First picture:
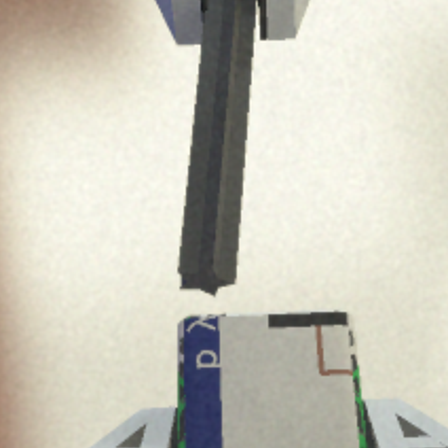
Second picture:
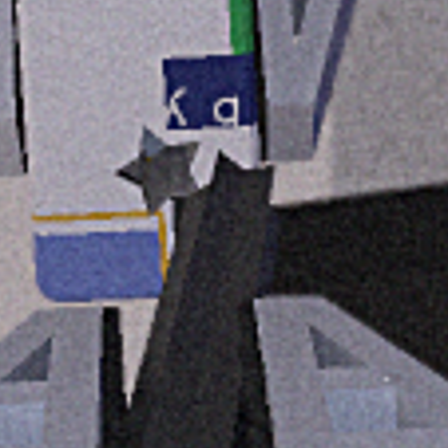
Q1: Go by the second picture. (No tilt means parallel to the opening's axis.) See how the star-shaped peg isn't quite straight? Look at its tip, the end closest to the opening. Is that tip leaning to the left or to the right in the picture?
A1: Right
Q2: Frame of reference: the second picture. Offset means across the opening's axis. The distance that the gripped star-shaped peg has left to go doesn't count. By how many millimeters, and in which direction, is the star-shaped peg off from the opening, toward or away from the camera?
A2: 0.8 mm toward the camera
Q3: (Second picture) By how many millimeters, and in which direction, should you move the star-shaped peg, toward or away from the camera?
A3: 0.8 mm away from the camera
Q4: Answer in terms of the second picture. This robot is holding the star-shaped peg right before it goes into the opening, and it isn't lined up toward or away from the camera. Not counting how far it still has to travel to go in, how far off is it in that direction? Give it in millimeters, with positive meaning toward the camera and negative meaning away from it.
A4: +0.8 mm
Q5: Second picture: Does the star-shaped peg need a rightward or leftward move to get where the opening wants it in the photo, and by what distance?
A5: Leftward, 5.9 mm
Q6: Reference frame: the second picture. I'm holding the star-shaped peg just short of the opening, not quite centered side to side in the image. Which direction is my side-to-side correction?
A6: Leftward.
